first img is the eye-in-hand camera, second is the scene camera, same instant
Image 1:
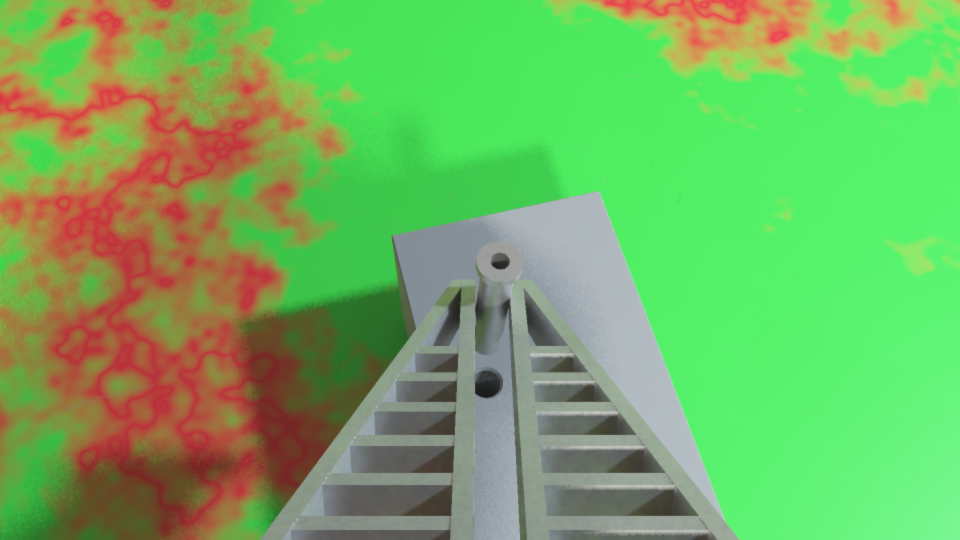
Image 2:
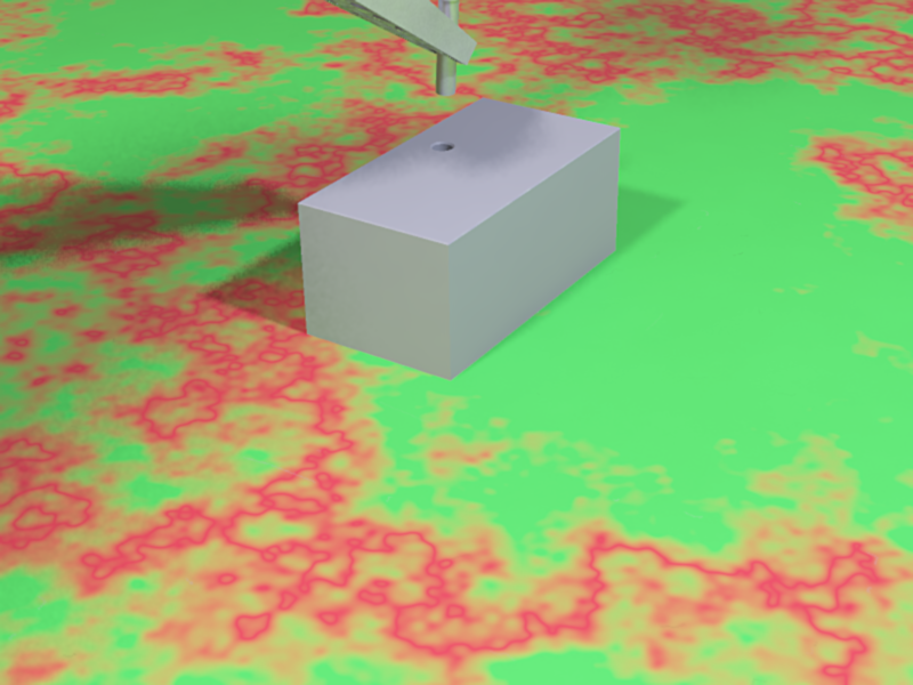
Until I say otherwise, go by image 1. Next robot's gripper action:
Tilt the held part's rear end 4 degrees left, pivoting on its tip. Shift the held part 2 mm closer to the camera. Then guide it straight in.
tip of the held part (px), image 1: (486, 341)
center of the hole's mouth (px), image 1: (485, 383)
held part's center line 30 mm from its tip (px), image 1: (498, 267)
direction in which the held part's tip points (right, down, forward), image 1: [-0.07, 0.50, 0.86]
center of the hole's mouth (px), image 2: (442, 146)
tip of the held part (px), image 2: (445, 91)
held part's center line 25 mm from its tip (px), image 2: (448, 13)
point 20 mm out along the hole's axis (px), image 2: (441, 84)
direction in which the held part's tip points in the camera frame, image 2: [-0.04, 0.84, 0.54]
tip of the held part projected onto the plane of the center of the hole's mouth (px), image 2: (446, 144)
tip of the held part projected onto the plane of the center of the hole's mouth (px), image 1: (485, 375)
